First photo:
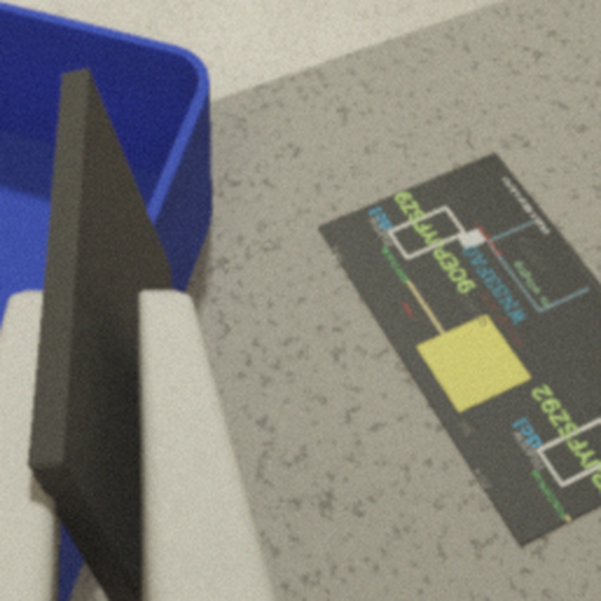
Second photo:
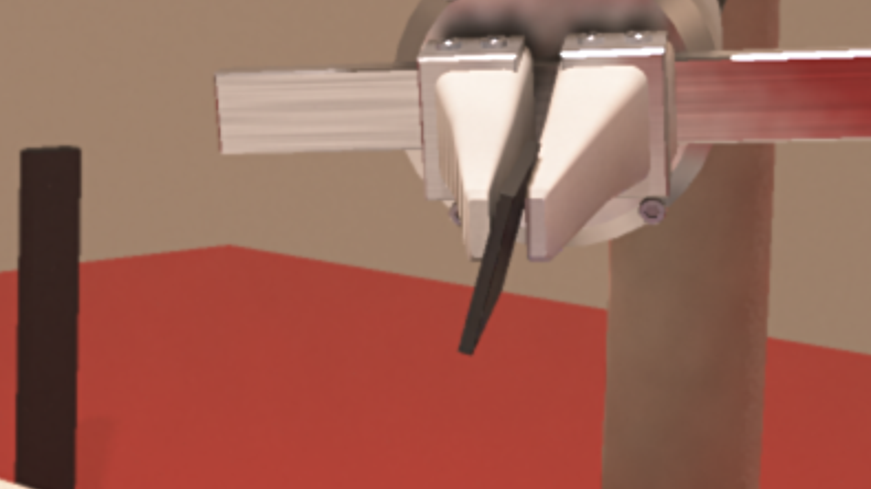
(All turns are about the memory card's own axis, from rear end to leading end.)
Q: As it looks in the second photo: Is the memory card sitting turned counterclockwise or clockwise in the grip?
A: clockwise
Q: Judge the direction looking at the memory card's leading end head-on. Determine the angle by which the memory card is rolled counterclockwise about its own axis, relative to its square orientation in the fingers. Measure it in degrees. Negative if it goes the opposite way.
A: -16.7
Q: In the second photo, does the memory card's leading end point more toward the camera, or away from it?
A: toward
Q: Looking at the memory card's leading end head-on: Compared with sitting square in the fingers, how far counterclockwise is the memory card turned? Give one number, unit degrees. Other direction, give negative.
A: -16.7
